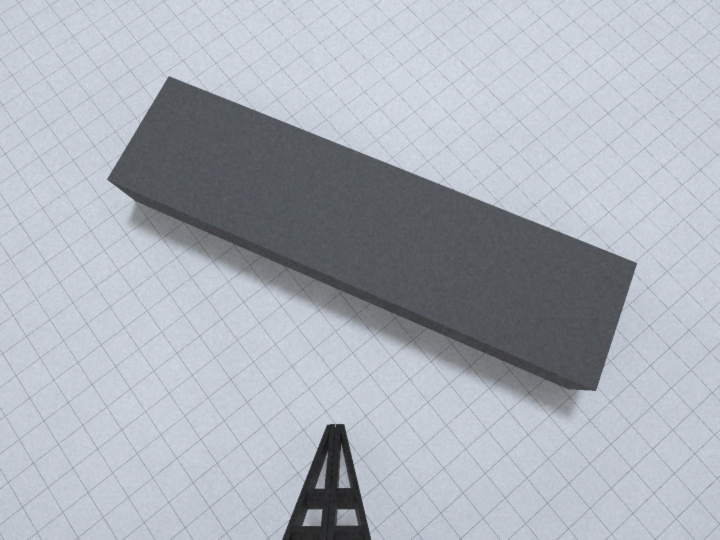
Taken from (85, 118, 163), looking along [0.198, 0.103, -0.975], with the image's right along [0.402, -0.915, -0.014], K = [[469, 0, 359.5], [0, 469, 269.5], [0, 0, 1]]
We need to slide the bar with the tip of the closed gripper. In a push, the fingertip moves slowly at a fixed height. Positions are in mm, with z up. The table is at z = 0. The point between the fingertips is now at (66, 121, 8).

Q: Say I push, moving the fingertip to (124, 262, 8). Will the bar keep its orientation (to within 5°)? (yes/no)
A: yes
